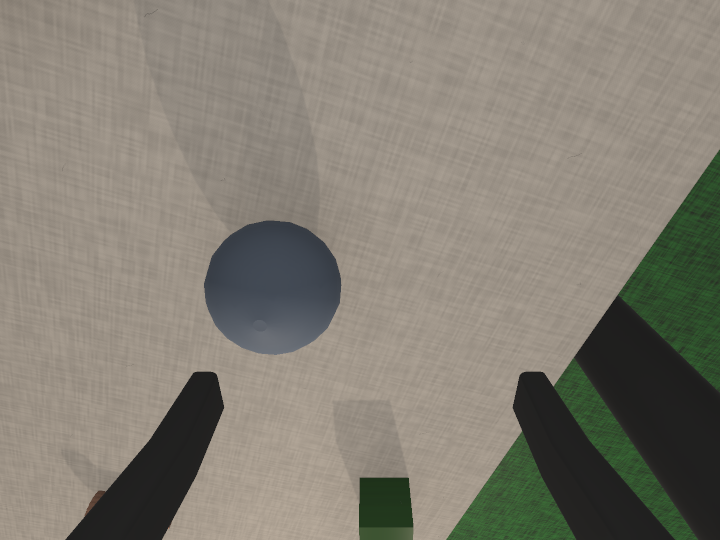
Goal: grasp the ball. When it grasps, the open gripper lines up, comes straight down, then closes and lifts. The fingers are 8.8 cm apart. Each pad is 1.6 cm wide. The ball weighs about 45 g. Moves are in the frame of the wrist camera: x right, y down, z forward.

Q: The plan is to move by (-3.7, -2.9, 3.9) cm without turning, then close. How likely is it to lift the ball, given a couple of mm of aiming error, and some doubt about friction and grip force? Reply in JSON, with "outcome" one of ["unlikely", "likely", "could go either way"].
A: {"outcome": "likely"}

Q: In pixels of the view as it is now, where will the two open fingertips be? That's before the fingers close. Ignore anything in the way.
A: (160, 288) and (383, 287)

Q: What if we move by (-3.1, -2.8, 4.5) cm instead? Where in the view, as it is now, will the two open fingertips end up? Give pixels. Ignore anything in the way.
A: (182, 291) and (397, 290)

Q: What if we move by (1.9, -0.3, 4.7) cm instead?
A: (305, 351) and (519, 351)

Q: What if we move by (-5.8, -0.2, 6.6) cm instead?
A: (142, 345) and (334, 345)

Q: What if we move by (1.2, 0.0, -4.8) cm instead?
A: (196, 469) and (682, 471)

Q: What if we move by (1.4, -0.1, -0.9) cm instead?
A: (259, 396) and (578, 396)

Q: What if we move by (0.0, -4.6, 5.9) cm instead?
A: (265, 247) and (465, 246)
